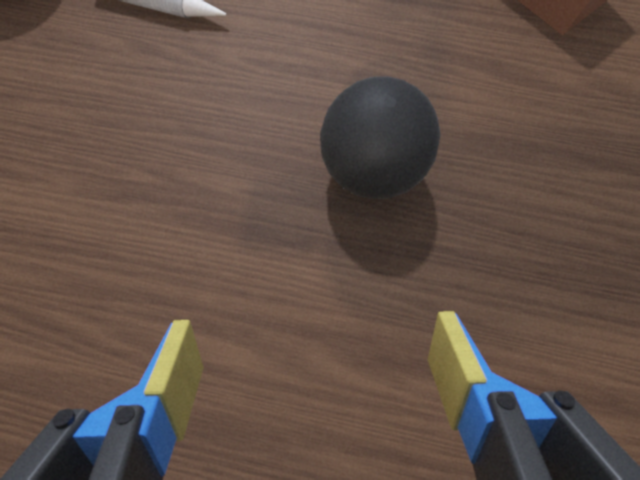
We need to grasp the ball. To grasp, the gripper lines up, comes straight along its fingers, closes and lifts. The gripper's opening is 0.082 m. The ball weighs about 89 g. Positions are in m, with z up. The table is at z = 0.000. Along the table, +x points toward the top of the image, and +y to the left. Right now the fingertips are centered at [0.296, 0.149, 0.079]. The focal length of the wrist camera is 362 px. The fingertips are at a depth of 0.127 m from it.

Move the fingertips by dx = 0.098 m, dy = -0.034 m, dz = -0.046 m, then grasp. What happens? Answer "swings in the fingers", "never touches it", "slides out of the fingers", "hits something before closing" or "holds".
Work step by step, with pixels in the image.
Open fingertips: [303, 159] and [451, 156]
Their height above the table: 0.033 m
Way in: clear.
The fingers overlap it by 0.024 m from their tips.
Width at the pads: 0.062 m
Once gripped, the pads press on it about 20° from head-on.
Weight: about 89 g
Center of mass: [378, 140]
The pads can hold that.
Answer: holds
